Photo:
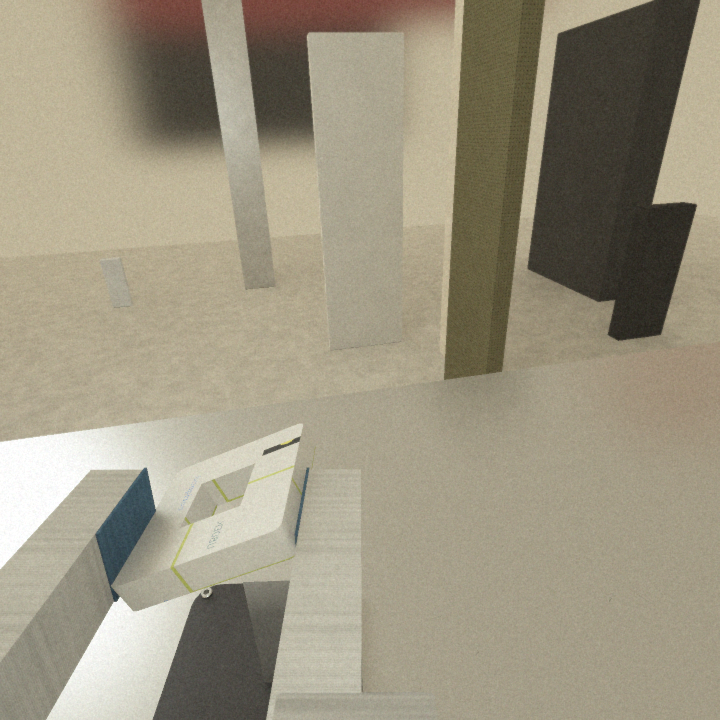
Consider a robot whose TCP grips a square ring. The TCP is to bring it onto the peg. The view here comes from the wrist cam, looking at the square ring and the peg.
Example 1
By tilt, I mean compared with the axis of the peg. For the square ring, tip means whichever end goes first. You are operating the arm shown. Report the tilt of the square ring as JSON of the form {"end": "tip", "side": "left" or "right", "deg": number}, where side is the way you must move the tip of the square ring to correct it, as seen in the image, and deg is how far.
{"end": "tip", "side": "left", "deg": 19}
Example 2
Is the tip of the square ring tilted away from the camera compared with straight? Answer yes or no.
no
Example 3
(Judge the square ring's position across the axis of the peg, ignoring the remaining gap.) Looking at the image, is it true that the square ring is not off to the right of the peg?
Yes
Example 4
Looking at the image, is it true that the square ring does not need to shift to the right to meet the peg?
No
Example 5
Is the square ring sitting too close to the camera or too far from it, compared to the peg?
Too close
